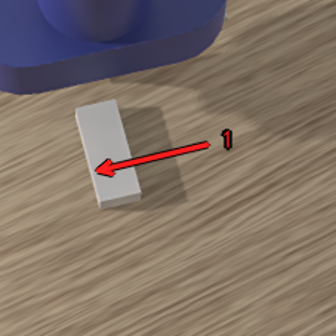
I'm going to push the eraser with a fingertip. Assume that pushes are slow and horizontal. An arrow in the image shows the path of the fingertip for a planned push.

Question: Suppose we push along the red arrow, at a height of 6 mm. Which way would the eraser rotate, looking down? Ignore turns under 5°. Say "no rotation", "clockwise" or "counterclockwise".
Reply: clockwise
